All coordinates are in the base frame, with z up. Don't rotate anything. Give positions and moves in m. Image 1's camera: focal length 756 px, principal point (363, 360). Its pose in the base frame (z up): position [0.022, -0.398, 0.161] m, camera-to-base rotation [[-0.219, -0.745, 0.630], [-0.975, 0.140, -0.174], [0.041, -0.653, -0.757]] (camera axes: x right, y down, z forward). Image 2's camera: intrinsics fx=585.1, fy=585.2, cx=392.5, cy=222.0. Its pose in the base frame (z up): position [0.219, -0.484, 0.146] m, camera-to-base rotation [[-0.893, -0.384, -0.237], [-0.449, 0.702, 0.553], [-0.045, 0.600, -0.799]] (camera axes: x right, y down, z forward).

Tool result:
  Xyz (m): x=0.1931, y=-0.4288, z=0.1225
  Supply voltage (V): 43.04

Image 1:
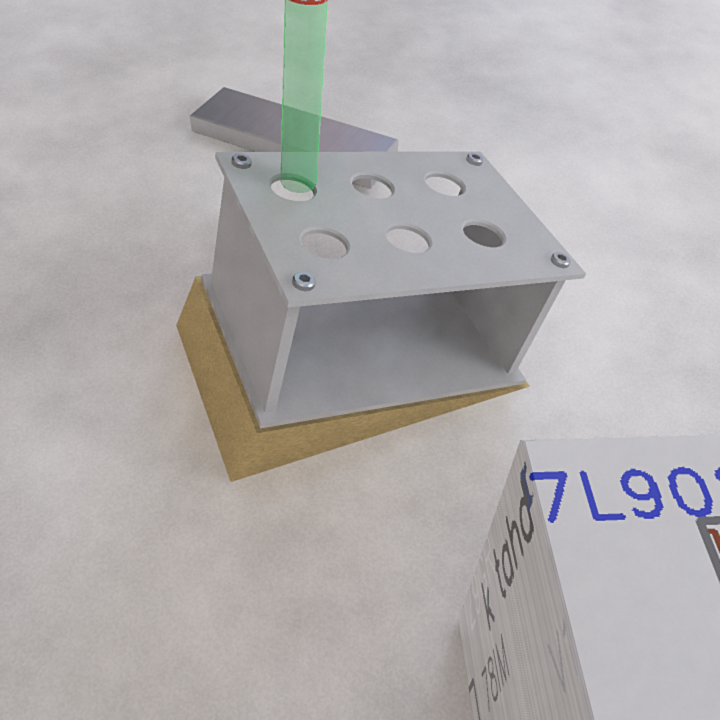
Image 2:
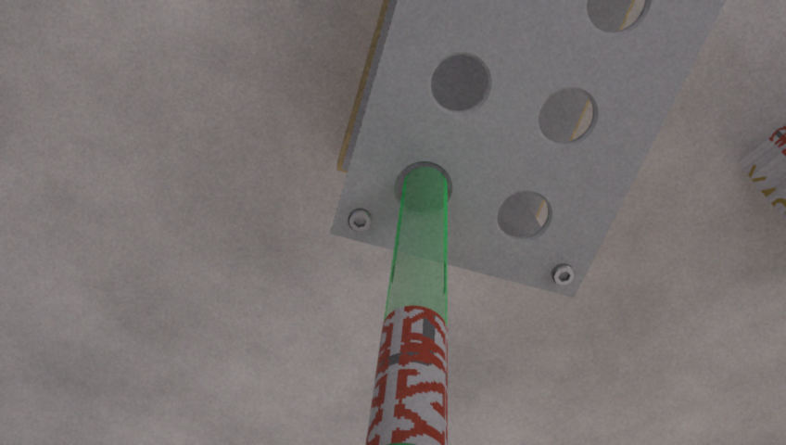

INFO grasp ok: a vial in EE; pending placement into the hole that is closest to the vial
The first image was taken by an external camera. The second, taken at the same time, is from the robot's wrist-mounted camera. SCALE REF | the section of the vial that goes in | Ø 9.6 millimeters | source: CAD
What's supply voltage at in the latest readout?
43.04 V
